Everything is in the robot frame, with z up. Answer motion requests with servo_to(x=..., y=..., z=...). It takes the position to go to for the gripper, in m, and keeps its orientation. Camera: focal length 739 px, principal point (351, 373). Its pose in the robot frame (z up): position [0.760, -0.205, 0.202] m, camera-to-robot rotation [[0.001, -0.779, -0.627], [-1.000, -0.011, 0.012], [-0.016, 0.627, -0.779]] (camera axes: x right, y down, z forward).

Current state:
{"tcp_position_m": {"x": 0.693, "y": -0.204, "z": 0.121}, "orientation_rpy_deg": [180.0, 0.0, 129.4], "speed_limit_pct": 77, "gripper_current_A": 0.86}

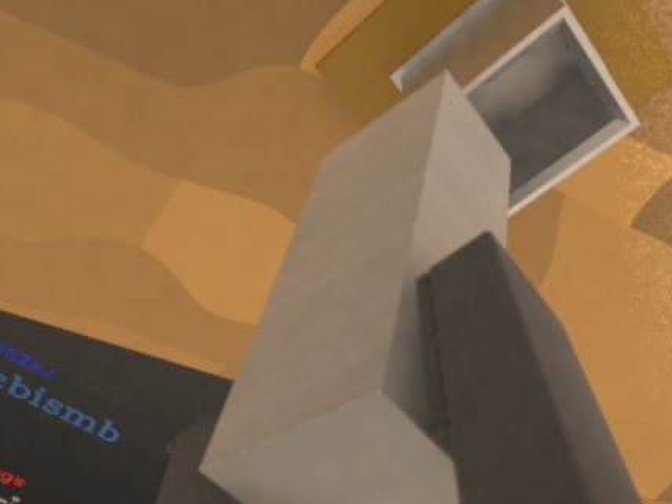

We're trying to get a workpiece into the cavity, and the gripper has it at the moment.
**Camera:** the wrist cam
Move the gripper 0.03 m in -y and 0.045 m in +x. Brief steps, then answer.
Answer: Now at {"x": 0.693, "y": -0.204, "z": 0.121}
Move by {"x": 0.045, "y": -0.030, "z": 0.000}
x: 0.693 + 0.045 = 0.738
y: -0.204 - 0.030 = -0.234
z: 0.121 + 0.000 = 0.121
Answer: servo_to(x=0.738, y=-0.234, z=0.121)
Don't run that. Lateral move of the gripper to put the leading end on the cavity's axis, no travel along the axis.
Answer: servo_to(x=0.693, y=-0.228, z=0.121)
